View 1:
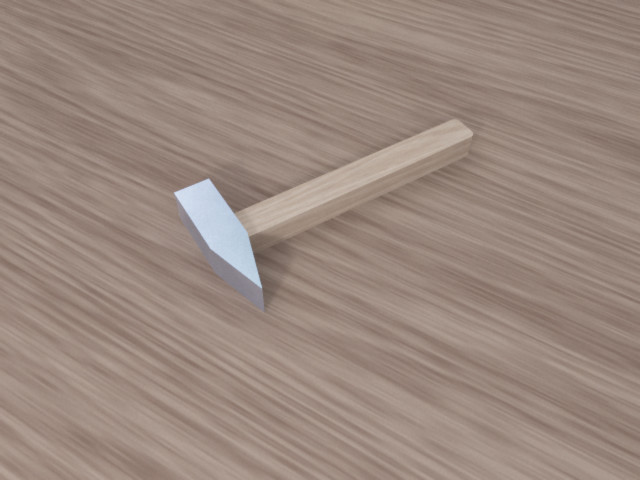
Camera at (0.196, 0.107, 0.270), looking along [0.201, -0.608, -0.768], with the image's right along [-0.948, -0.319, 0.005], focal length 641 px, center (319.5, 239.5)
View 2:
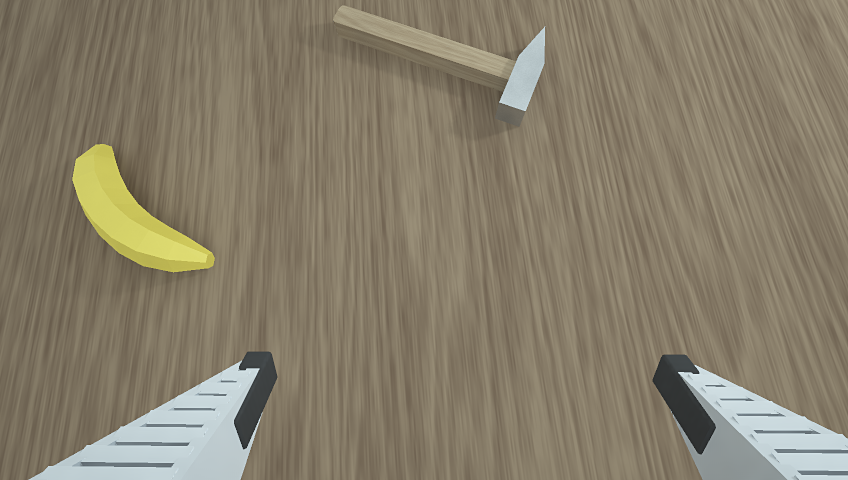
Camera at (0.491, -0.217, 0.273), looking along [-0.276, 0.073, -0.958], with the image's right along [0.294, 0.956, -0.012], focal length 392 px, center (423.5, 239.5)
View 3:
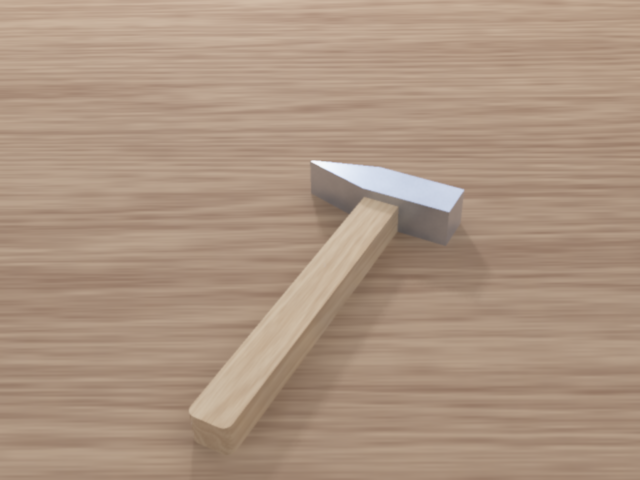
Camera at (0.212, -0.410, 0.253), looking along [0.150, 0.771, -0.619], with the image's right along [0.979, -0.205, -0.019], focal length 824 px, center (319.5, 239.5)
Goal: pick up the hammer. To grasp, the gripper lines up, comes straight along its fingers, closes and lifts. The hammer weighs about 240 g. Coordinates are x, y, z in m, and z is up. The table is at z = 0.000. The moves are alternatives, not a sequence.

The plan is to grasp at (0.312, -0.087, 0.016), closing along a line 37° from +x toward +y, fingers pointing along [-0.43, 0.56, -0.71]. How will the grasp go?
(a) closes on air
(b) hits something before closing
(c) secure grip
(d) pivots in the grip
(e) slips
b

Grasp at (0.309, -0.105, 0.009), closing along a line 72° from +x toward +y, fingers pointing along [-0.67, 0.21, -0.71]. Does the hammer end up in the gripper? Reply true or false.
true

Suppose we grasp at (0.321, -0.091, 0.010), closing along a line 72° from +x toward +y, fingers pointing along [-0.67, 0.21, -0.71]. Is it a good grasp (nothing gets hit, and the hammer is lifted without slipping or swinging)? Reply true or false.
true

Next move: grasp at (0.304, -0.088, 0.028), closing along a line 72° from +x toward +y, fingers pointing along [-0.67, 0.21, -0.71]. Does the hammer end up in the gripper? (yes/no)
no

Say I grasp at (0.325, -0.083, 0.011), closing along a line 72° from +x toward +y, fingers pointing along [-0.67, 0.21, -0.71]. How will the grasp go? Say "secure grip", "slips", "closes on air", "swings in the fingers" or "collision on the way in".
secure grip
